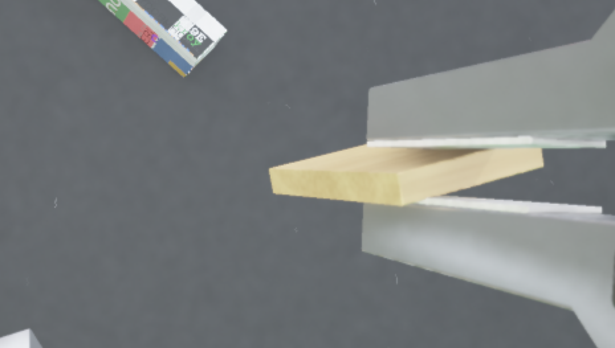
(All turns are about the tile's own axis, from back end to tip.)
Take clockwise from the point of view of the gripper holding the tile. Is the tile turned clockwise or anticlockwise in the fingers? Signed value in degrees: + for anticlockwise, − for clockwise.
14.3
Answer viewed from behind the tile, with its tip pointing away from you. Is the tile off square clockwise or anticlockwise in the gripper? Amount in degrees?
Anticlockwise, 14.3 degrees
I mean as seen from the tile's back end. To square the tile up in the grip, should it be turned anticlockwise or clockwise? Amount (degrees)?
Clockwise, 14.3 degrees
